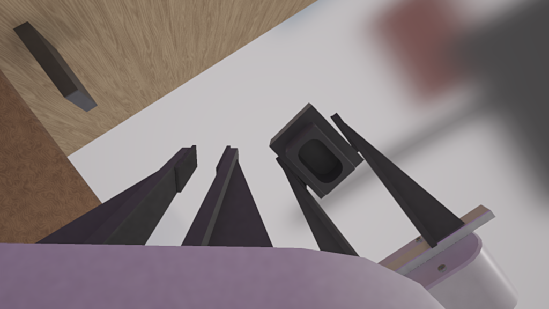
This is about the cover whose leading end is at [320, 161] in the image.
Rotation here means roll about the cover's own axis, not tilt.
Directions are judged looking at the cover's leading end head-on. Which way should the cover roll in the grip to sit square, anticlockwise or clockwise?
Clockwise
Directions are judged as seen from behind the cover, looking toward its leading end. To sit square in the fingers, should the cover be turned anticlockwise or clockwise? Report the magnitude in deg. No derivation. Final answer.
Anticlockwise, 6.7 degrees
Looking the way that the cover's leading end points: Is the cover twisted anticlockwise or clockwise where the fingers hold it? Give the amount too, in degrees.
Clockwise, 6.7 degrees
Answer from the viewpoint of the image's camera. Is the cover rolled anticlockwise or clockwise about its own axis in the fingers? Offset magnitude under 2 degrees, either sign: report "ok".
Anticlockwise
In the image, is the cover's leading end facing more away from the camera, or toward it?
Toward
